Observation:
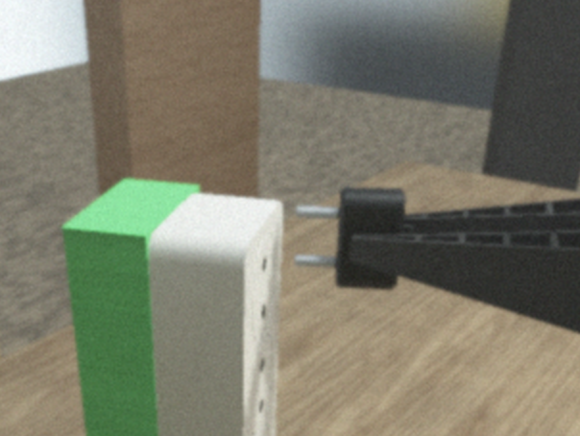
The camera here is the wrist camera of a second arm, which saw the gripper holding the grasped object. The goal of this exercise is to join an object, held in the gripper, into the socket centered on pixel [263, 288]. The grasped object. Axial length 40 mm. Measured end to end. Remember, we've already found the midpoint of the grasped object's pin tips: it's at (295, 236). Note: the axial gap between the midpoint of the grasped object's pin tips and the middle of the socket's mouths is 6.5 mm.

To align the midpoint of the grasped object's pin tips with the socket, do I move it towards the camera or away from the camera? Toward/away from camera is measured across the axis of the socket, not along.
Towards
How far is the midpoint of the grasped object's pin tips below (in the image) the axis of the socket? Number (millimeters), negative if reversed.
-20.2
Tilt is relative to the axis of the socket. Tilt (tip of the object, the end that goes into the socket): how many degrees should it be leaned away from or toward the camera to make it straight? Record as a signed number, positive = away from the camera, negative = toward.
8°
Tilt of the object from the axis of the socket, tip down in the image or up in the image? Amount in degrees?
Down, 4°
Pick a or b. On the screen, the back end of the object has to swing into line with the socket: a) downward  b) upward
a
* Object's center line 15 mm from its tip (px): (335, 238)
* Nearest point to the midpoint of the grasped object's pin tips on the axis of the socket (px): (281, 290)
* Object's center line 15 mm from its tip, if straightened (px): (334, 240)
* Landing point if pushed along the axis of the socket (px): (279, 235)
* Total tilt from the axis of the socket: 9°
